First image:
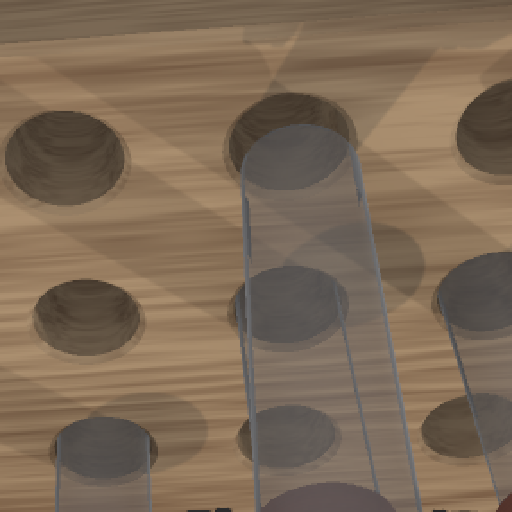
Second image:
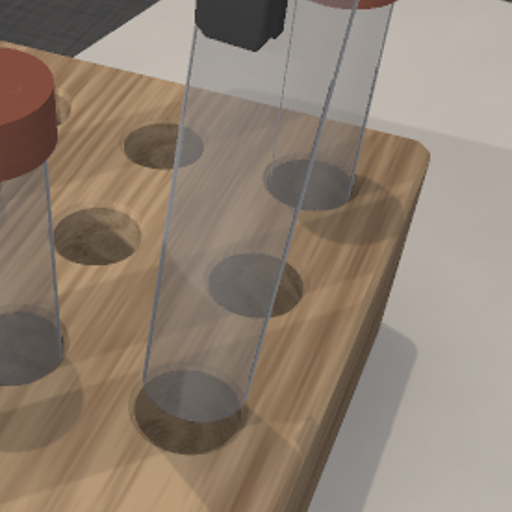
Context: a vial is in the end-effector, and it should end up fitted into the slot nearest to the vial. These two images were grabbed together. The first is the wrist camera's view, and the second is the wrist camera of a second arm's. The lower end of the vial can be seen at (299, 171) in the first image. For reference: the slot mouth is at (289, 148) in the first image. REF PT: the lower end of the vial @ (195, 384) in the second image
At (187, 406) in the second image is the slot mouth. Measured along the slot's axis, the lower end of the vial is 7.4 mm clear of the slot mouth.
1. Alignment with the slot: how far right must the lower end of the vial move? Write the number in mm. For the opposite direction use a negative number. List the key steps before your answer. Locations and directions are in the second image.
Tip at (195, 384), slot at (187, 406)
Gap along the axis ≈ 7.4 mm
Pushed straight in, it lands at (192, 411)
Its miss has a component of 5.1 px right
Scale that way ≈ 5.61 px/mm
Offset = 5.1 / 5.61 = 0.9 mm
=> -0.9
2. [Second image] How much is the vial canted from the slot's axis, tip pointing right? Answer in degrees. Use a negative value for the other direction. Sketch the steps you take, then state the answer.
Tip at (195, 384)
50 mm back along its center line: (247, 136)
If it were straight, that would be at (216, 140)
The difference has a component of 31.1 px right
At about 7.61 px/mm, that's 31.1 / 7.61 = 4.1 mm
Its tail end leans asin(4.1 / 50) = 5° that way, so its tip points left
=> -5
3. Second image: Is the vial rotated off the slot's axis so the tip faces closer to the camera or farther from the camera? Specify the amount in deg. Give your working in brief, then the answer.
If it were straight, the vial would be seen about 40° from end-on
It's seen about 42° from end-on
Its tail end leans 42 - 40 = 2° farther from the camera, so its tip points closer to the camera
=> Closer, 2 degrees
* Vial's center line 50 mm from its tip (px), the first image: (325, 403)
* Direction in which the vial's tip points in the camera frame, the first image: [0.06, -0.60, 0.80]
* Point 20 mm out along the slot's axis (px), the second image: (194, 329)
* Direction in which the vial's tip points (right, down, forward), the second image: [-0.06, 0.68, 0.73]
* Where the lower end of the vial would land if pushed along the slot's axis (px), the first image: (294, 142)
